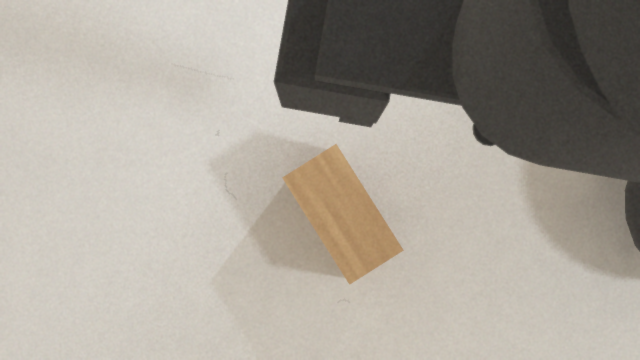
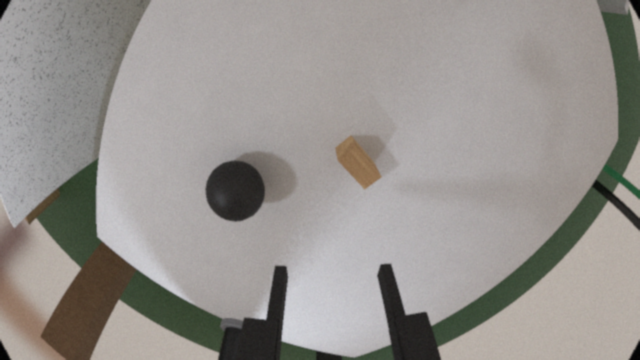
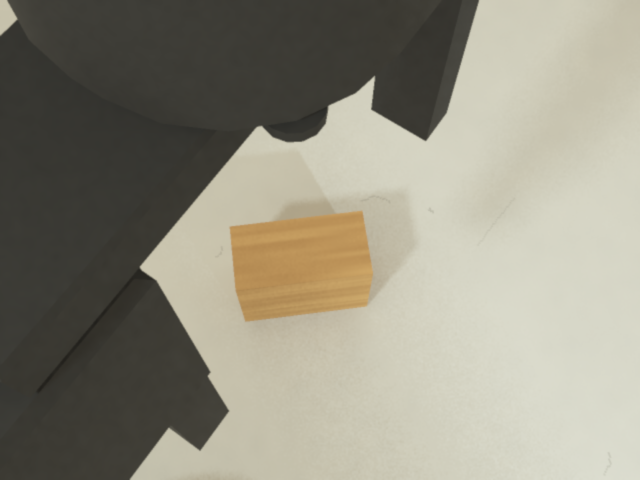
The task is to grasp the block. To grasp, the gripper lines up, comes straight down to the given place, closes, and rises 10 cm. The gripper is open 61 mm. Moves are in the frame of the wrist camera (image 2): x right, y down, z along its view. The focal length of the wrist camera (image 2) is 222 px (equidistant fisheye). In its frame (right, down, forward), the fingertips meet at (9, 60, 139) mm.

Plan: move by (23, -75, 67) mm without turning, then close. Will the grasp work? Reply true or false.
false

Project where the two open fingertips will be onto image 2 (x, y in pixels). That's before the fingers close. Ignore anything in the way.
(321, 163) and (385, 164)

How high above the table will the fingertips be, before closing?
37 mm
